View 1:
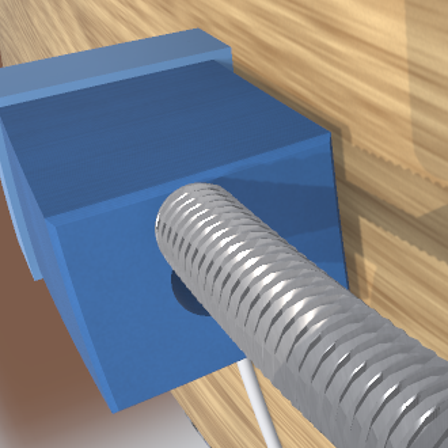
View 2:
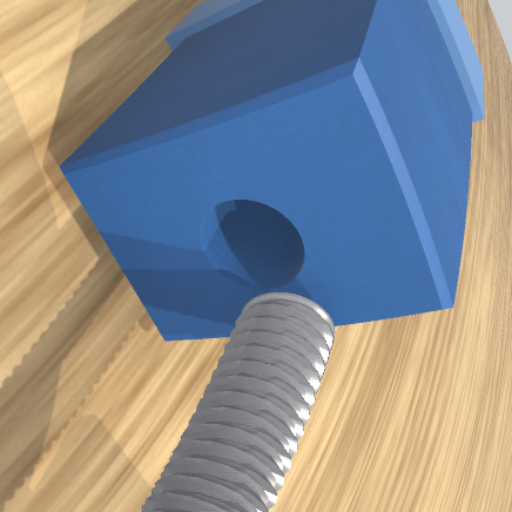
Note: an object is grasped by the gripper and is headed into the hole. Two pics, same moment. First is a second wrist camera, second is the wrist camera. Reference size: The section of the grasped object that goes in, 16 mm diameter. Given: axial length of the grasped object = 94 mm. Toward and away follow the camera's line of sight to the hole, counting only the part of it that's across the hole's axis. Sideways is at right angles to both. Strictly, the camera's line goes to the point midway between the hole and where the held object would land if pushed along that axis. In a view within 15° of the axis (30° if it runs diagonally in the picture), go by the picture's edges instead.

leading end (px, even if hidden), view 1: (197, 225)
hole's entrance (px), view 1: (215, 274)
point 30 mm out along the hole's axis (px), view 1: (302, 362)
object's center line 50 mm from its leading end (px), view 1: (358, 378)
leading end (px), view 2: (288, 325)
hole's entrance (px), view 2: (251, 246)
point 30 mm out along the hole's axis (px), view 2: (160, 396)
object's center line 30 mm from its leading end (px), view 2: (214, 495)
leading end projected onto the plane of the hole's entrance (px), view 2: (296, 306)
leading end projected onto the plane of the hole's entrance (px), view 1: (187, 215)
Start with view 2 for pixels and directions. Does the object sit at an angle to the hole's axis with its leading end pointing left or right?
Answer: left
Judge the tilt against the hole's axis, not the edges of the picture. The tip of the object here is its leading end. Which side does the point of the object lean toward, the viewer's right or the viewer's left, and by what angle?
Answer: The viewer's left, 4.2°
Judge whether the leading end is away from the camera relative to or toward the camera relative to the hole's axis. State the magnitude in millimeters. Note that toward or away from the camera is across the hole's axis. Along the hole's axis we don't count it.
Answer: away, 7.6 mm
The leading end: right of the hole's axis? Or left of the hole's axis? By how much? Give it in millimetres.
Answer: right, 10.8 mm
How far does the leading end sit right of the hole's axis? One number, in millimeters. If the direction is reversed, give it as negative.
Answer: 10.8
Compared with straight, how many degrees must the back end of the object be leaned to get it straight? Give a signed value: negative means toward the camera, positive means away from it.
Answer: -1.6°
